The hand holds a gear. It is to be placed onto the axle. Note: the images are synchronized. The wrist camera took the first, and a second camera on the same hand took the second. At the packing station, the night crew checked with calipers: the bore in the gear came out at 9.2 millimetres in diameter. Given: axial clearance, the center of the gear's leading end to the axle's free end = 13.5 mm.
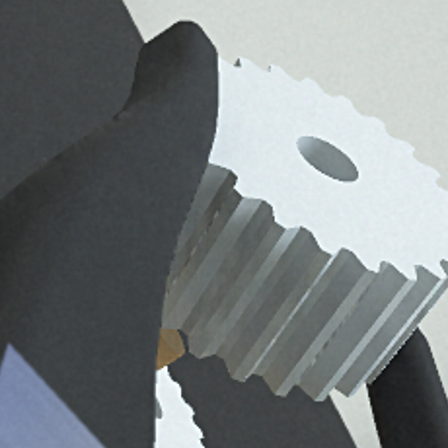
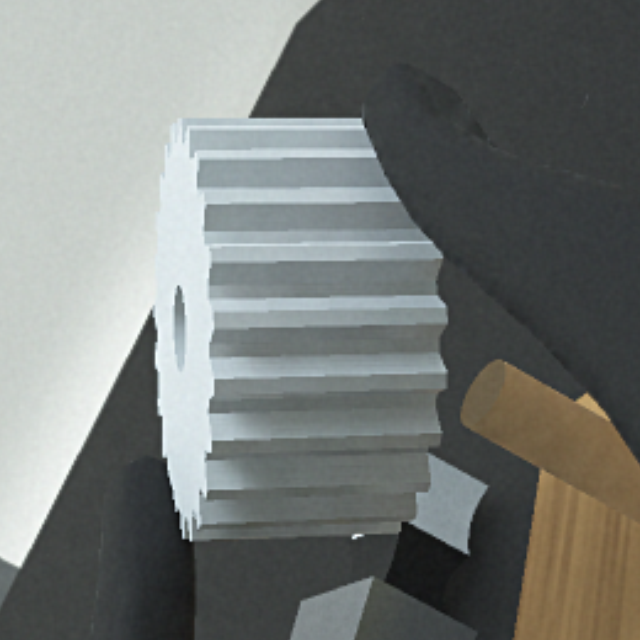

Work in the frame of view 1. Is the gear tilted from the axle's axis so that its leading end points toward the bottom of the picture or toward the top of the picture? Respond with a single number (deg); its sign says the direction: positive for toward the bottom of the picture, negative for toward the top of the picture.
20

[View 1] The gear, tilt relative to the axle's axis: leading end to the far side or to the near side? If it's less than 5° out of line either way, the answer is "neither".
Far side

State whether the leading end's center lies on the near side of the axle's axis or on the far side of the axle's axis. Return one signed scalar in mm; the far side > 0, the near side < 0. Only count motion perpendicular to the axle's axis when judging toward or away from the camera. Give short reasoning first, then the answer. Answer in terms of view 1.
View 1: leading end at (248, 276), axle at (167, 329)
View 2: leading end at (378, 324), axle at (483, 392)
Let g be the gap along the axis, d the offset away from view 1's camera, and s the offset downward in view 1
s ≈ 0.0 mm
In view 1 it looks 13.3 mm out along the axis: 0.96 g + 0.28 d = 13.3
In view 2 it looks -0.9 mm across the axis (down is positive): -0.7 d - 0.71 s = -0.9
Solving: g = 13.5 mm, d = 1.3 mm
Answer: 1.3
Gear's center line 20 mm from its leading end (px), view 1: (322, 167)
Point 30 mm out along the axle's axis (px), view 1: (348, 212)
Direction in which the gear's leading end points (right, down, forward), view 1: [-0.46, 0.75, 0.48]
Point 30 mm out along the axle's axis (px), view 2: (243, 257)
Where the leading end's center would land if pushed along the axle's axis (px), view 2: (484, 384)
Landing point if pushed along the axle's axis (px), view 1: (169, 328)
